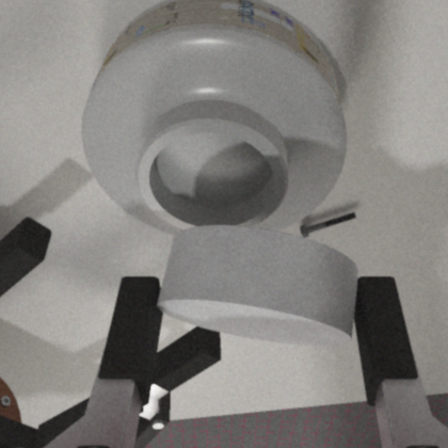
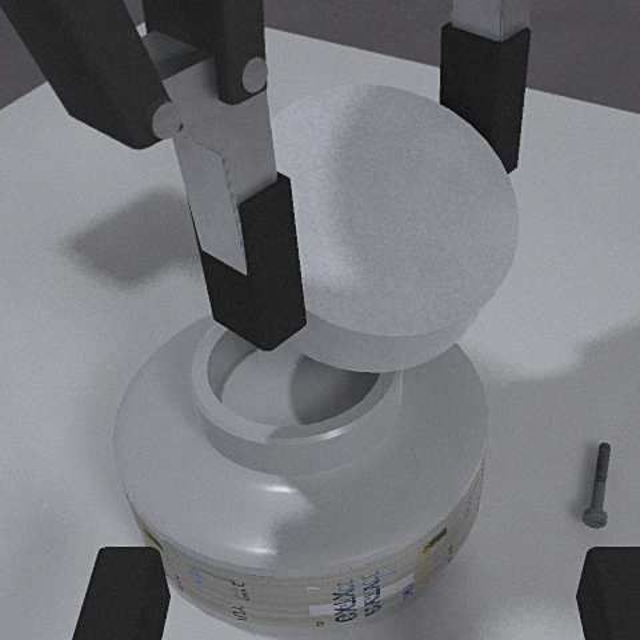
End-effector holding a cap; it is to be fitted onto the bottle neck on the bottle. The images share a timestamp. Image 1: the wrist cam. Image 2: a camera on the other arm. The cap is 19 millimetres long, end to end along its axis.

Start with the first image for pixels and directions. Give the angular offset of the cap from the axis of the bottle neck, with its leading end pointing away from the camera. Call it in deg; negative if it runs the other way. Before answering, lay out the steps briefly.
If it were straight, the cap would be seen about 48° from end-on
It's seen about 74° from end-on
Its back end leans 74 - 48 = 26° away from the camera, so its leading end points toward the camera
So: -26
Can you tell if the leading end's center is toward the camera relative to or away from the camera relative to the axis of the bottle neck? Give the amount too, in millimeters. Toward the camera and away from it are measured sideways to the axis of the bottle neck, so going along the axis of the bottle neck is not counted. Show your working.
The first image: leading end at (264,258), bottle neck at (212,184)
The second image: leading end at (364,252), bottle neck at (294,360)
Let g be the gap along the axis, d the offset away from the first image's camera, and s the offset to the right in the first image
s ≈ 16.5 mm
In the first image it looks 19.8 mm out along the axis: 0.65 g + 0.75 d - 0.06 s = 19.8
In the second image it looks 20.4 mm out along the axis: 0.72 g - 0.55 d + 0.42 s = 20.4
Solving: g = 24.0 mm, d = 6.9 mm
So: 6.9 mm away
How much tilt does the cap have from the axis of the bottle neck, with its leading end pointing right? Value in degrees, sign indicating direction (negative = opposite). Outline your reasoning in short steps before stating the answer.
Leading end at (264,258)
10 mm back along its center line: (258,293)
If it were straight, that would be at (264,286)
The difference has a component of 5.2 px left
At about 3.63 px/mm, that's 5.2 / 3.63 = 1.4 mm
Its back end leans asin(1.4 / 10) = 8° that way, so its leading end points right
So: 8
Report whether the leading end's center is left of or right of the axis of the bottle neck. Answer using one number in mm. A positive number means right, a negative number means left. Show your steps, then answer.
Leading end at (264,258), bottle neck at (212,184)
Gap along the axis ≈ 23.9 mm
Pushed straight on, it lands at (263,202)
Its miss has a component of 52.4 px right
Scale that way ≈ 3.19 px/mm
Offset = 52.4 / 3.19 = 16.4 mm
So: 16.4
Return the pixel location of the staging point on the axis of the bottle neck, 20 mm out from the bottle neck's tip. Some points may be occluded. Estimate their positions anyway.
(207,230)
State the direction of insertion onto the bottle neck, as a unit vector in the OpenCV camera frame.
[0.00, -0.65, 0.76]
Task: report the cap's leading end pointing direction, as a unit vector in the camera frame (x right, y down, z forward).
[0.17, -0.91, 0.39]
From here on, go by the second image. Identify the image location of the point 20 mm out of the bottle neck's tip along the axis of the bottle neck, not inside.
(285,290)
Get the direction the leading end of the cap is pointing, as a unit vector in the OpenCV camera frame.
[-0.19, 0.32, 0.93]
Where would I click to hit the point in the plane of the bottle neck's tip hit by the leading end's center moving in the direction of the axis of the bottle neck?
(368,337)
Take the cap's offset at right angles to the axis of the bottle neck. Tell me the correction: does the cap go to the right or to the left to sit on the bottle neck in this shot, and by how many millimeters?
To the left, 16.9 millimeters
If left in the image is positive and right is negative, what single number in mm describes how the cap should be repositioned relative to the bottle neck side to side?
+16.9 mm
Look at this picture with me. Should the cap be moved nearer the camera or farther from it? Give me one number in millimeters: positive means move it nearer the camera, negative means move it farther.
+5.6 mm
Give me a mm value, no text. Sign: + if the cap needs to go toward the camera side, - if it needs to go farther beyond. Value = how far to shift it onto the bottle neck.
5.6
